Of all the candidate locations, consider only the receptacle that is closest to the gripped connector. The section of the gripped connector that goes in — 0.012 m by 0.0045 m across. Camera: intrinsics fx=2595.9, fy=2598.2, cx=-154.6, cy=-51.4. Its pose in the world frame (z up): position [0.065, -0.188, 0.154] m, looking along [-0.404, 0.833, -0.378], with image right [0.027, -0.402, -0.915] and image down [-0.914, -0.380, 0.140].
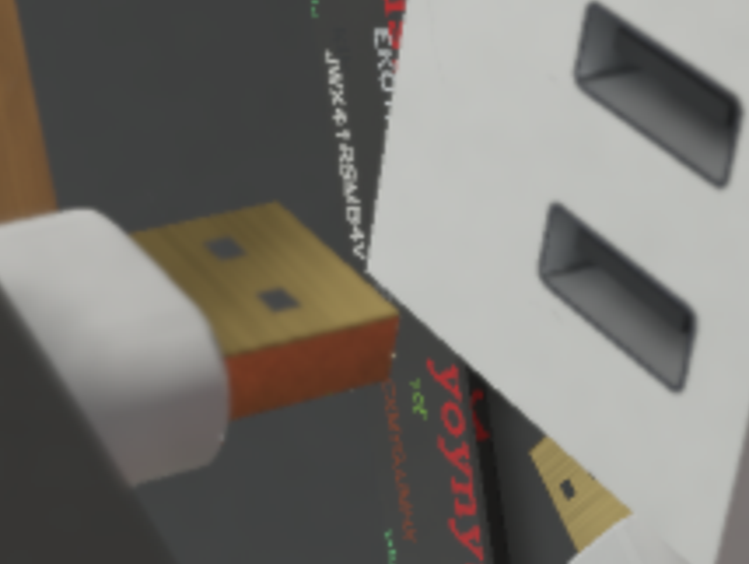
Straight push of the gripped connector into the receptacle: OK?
No. Shift the gripped connector 3.9 mm toward the bottom of the picture and 1.4 mm further from the camera. Then slide it straight in.
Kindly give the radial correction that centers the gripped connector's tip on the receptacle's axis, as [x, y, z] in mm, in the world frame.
[-4.0, -1.3, 0.0]
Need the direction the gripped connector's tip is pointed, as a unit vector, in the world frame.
[0.00, 0.02, -1.00]
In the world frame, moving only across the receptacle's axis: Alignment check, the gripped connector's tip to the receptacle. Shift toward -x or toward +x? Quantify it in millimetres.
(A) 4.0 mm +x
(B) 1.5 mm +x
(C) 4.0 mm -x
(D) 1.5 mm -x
C
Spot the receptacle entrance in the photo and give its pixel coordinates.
(614, 295)
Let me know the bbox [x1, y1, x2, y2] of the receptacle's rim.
[541, 206, 694, 389]
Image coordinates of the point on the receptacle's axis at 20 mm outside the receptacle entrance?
(324, 364)
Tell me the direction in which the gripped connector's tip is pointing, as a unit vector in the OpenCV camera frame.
[0.91, -0.15, 0.39]
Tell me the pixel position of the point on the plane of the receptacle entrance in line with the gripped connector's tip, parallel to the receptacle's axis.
(610, 225)
